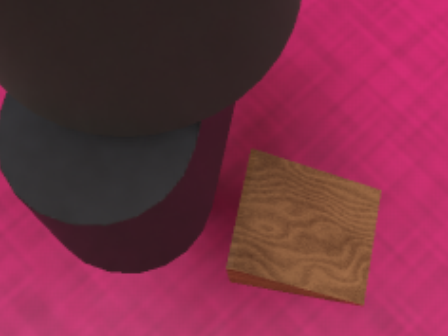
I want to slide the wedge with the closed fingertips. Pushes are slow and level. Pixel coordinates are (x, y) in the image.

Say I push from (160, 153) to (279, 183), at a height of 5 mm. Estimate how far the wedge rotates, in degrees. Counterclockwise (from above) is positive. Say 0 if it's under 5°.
-18
